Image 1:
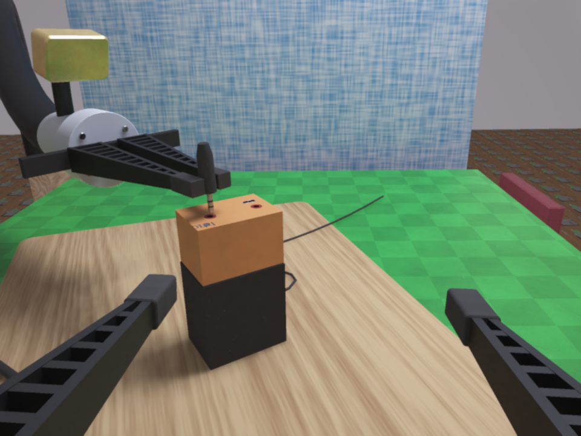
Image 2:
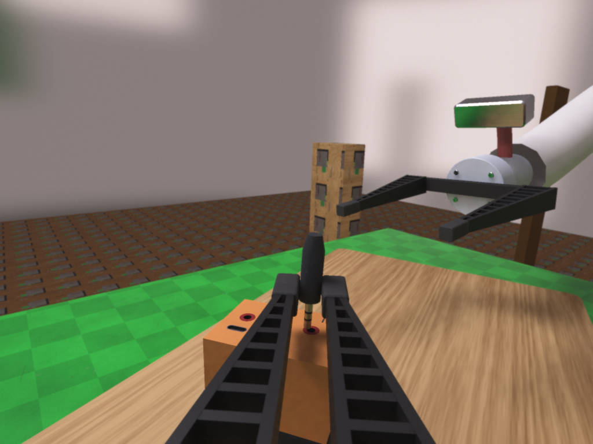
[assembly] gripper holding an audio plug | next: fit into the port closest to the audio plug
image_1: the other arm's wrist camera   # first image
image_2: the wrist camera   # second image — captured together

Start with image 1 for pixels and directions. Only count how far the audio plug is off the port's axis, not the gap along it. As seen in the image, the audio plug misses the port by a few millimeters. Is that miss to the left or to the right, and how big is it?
To the right, 1.0 mm

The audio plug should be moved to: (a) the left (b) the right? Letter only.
a

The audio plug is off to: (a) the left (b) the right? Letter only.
b

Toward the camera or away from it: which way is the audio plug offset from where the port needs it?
Away

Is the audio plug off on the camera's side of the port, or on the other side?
the other side

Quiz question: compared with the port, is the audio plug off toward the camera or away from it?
Away from it

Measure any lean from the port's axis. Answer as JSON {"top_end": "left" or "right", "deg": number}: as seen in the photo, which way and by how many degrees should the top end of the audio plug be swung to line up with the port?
{"top_end": "right", "deg": 2}
